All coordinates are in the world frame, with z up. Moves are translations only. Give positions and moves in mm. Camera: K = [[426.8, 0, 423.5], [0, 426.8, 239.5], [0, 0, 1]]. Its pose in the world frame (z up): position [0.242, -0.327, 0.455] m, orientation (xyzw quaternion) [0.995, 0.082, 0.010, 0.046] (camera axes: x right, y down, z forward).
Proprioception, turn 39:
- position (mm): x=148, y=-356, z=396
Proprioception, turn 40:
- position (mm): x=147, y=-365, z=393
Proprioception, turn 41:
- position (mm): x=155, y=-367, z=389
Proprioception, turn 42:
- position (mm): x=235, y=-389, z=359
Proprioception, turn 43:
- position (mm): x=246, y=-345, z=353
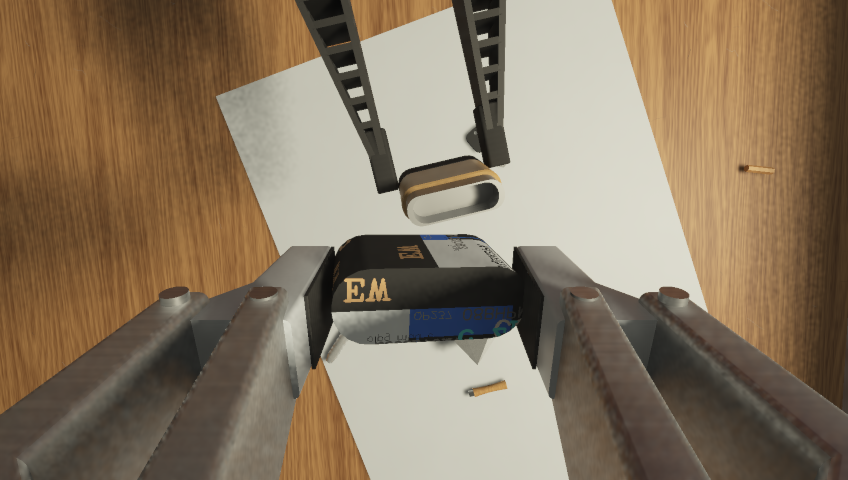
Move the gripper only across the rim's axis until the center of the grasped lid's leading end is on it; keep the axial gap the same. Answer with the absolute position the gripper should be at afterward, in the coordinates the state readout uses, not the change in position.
x=263, y=-338, z=353

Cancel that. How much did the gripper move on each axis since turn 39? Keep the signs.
x=98, y=11, z=-43

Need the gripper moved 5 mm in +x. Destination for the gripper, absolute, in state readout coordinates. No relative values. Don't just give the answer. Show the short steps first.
Now at x=246, y=-345, z=353
Move by x=5, y=0, z=0
x: 246 + 5 = 251
y: -345 + 0 = -345
z: 353 + 0 = 353
=> x=251, y=-345, z=353
